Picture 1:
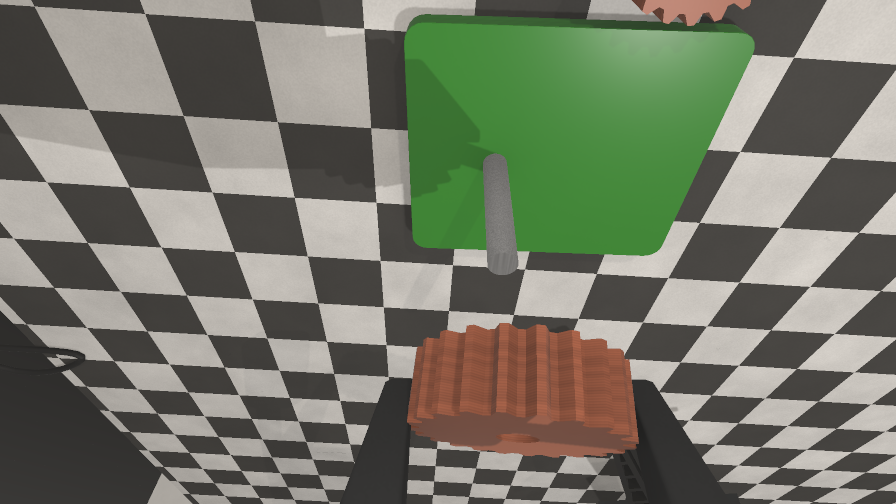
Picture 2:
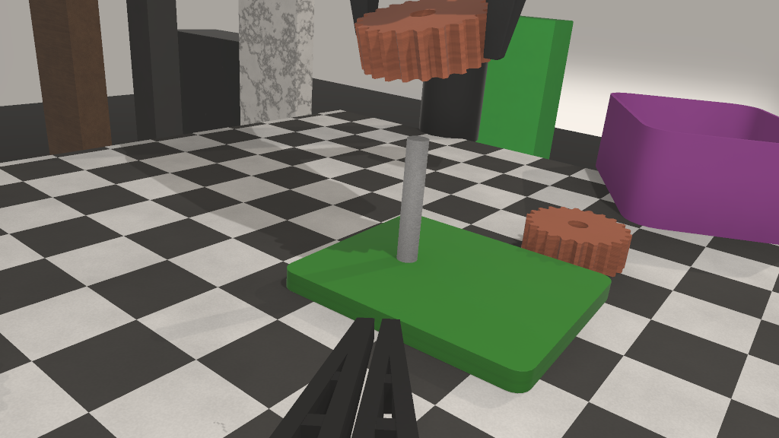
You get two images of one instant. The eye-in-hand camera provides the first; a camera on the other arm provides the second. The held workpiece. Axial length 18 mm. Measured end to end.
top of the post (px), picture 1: (502, 264)
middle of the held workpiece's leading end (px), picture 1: (518, 363)
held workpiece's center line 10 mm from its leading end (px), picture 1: (518, 403)
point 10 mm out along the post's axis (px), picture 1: (504, 288)
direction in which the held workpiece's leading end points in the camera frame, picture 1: [0.10, -0.85, 0.52]
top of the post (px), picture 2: (418, 138)
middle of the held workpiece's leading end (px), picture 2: (427, 59)
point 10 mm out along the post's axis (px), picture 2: (420, 115)
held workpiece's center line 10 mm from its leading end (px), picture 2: (424, 34)
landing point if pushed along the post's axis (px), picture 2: (419, 140)
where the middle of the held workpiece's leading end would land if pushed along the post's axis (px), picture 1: (509, 270)
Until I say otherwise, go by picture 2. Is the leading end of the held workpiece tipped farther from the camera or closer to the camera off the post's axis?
farther
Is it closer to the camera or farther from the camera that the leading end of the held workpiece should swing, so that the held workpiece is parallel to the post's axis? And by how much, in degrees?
11.1° closer
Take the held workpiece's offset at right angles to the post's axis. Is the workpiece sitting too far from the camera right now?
No
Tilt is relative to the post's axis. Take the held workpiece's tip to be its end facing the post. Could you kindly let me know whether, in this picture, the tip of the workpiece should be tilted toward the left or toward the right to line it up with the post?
The tip should be tilted toward the left.
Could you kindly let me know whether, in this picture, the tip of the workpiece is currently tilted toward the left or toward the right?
The tip is tilted toward the right.
